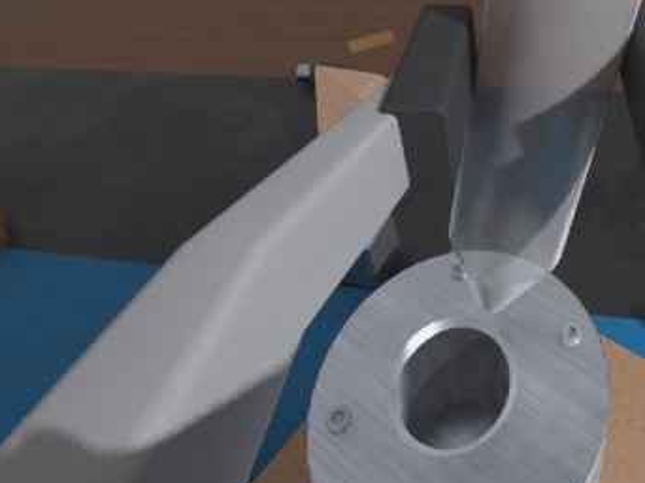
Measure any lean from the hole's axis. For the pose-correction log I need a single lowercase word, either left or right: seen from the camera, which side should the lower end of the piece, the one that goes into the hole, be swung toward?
right
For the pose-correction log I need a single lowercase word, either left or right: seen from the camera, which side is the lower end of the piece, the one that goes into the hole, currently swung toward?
left
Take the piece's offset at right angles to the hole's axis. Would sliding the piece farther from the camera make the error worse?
Yes
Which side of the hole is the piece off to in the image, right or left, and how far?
Right, 12.4 mm
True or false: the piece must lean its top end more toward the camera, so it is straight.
True
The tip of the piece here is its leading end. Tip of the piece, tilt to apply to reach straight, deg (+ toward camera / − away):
-2°
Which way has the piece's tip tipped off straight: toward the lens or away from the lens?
Toward the lens, by 2°.
